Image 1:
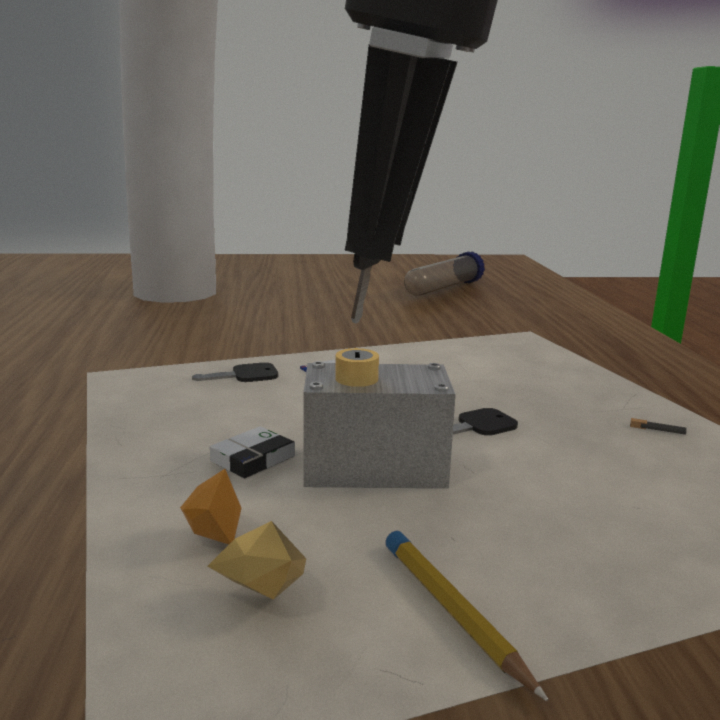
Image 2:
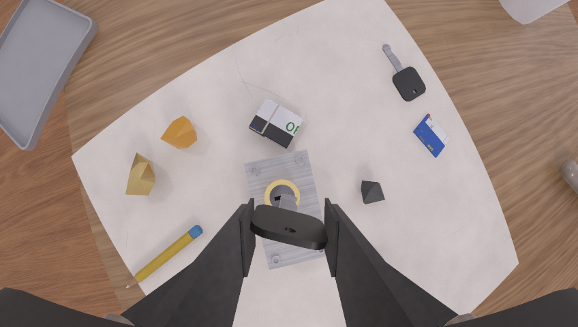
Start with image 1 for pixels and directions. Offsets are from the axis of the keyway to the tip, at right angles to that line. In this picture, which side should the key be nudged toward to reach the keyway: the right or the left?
It should be nudged toward the right.

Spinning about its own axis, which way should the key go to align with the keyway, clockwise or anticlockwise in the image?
It should go anticlockwise.

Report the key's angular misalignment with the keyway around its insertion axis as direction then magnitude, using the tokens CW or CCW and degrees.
CW 28

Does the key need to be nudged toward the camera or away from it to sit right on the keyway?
Toward it

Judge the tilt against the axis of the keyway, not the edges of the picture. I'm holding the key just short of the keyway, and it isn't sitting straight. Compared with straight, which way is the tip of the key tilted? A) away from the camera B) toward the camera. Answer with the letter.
A

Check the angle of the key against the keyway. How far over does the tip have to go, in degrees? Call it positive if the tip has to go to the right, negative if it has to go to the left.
+10°

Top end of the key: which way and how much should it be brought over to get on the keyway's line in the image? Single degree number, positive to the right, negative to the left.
-10°

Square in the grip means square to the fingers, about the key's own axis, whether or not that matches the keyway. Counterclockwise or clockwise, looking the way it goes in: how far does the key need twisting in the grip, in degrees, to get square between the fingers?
counterclockwise, 15 degrees

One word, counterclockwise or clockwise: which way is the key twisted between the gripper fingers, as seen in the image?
clockwise

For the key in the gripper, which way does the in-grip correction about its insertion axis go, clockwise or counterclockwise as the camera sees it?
counterclockwise
